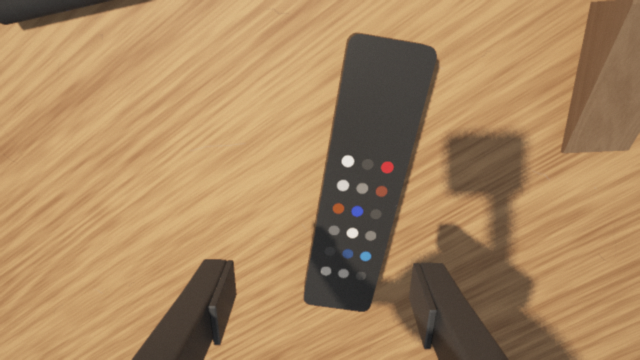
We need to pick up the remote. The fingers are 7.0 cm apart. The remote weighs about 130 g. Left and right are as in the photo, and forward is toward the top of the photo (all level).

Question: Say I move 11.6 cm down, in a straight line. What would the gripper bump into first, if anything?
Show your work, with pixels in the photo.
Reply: Path of the gripper's tip: (322, 278) to (324, 171)
Height above the table: 10.9 cm to -0.7 cm
After 9.1 cm, a finger hits the remote at (383, 199).
Answer: The remote

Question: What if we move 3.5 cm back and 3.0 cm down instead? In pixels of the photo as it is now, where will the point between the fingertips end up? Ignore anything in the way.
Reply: (323, 299)

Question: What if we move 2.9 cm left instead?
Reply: (251, 278)
